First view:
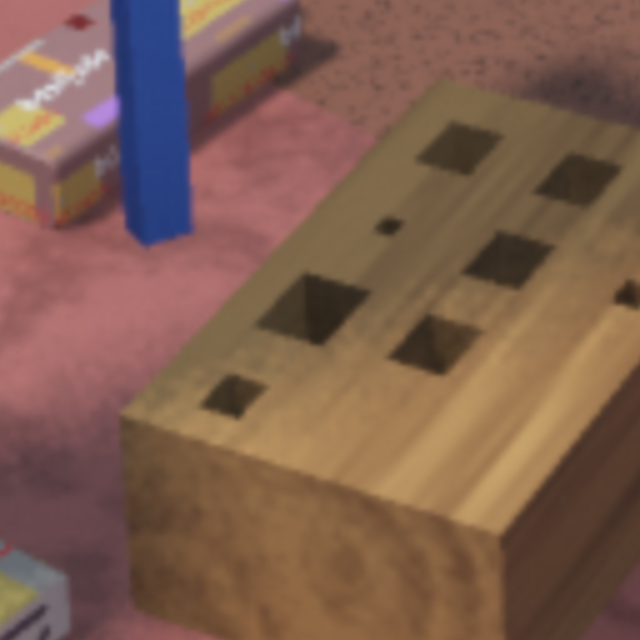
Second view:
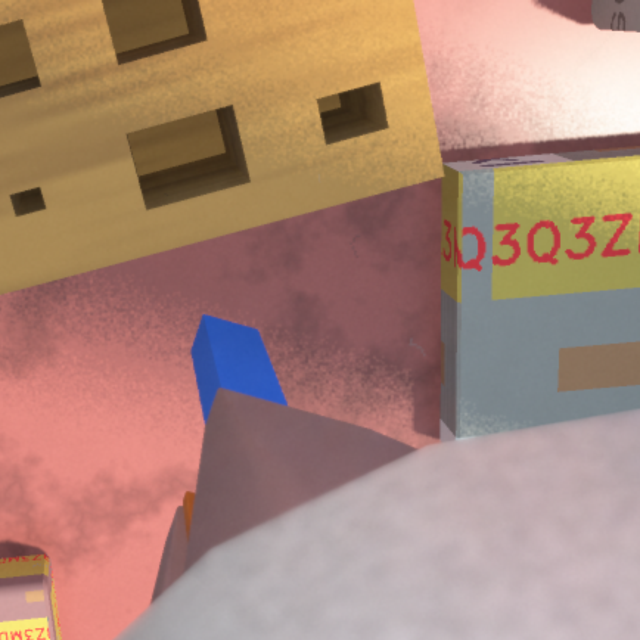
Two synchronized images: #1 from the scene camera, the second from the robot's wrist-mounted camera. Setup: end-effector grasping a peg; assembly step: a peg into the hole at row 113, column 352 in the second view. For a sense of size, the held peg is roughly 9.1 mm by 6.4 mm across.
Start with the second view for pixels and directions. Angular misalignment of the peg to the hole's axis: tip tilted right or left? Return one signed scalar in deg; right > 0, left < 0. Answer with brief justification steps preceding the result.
Tip at (224, 339)
20 mm back along its center line: (236, 383)
If it were straight, that would be at (239, 380)
The difference has a component of 2.7 px left
At about 7.09 px/mm, that's 2.7 / 7.09 = 0.4 mm
Its tail end leans asin(0.4 / 20) = 1° that way, so its tip points right
Answer: +1
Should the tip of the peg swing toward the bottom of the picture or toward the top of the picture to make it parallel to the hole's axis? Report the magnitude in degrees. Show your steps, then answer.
Tip at (224, 339)
20 mm back along its center line: (236, 383)
If it were straight, that would be at (239, 380)
The difference has a component of 2.6 px toward the bottom of the picture
At about 6.73 px/mm, that's 2.6 / 6.73 = 0.4 mm
Its tail end leans asin(0.4 / 20) = 1° that way, so its tip points toward the top of the picture
Answer: Down, 1°
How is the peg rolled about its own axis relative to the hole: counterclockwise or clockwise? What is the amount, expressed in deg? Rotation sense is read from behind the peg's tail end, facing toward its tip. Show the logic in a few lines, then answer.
Across its tip, its midline runs from (199, 332) to (248, 346)
Matched to the hole, that would run from (198, 345) to (249, 332)
So it's rolled about 31° clockwise
Answer: Clockwise, 31°
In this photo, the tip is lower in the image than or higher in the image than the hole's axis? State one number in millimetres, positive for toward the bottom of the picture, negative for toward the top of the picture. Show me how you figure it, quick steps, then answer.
Tip at (224, 339), hole at (352, 113)
Gap along the axis ≈ 4.6 mm
Pushed straight in, it lands at (220, 331)
Its miss has a component of 216.9 px toward the bottom of the picture
Scale that way ≈ 6.3 px/mm
Offset = 216.9 / 6.3 = 34.4 mm
Answer: +34.4
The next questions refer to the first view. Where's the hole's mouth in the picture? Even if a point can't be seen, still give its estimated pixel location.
(233, 396)
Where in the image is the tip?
(159, 232)
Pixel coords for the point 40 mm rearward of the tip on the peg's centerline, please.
(145, 11)
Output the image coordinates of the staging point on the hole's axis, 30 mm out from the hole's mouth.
(223, 227)
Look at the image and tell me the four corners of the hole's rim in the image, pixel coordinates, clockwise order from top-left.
(228, 372), (269, 385), (238, 419), (196, 406)
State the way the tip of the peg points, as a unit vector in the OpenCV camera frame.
[0.08, 0.93, 0.35]
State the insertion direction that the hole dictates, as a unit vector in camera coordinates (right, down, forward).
[0.08, 0.92, 0.37]
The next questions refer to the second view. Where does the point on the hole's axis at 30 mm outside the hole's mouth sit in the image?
(404, 136)
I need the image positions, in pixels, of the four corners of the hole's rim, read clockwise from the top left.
(316, 99), (380, 81), (388, 128), (326, 145)
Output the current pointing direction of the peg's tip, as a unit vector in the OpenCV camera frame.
[0.00, -0.33, 0.95]
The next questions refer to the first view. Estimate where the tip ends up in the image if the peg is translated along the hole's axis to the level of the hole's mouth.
(161, 257)
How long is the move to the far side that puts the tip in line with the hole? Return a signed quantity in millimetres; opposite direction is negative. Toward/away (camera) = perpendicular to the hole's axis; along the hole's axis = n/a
-38.1
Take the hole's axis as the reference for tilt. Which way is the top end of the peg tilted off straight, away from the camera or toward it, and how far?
Away from the camera, 2 degrees
